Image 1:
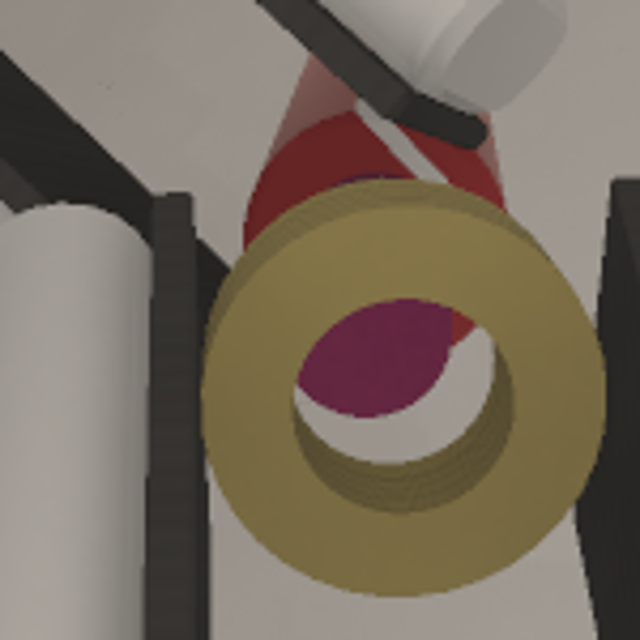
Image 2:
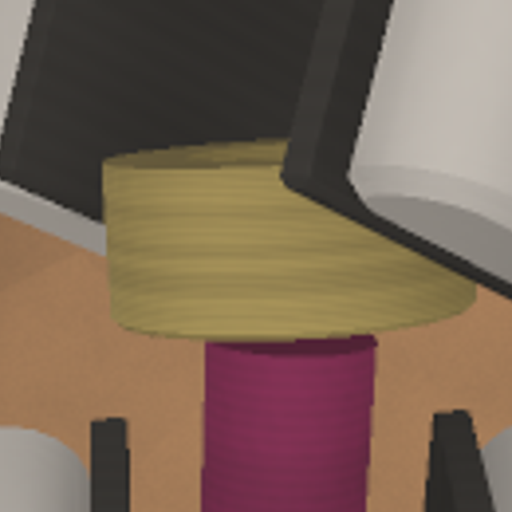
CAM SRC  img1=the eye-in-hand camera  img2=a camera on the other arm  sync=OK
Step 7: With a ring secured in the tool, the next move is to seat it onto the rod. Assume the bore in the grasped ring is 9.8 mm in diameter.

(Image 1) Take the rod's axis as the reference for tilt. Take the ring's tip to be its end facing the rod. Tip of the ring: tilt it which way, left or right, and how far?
5° to the right
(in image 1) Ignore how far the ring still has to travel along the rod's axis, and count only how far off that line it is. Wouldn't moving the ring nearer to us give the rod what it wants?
Yes
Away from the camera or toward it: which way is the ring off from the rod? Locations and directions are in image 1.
away
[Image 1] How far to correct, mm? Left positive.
1.3 mm
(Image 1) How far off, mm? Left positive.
-1.3 mm
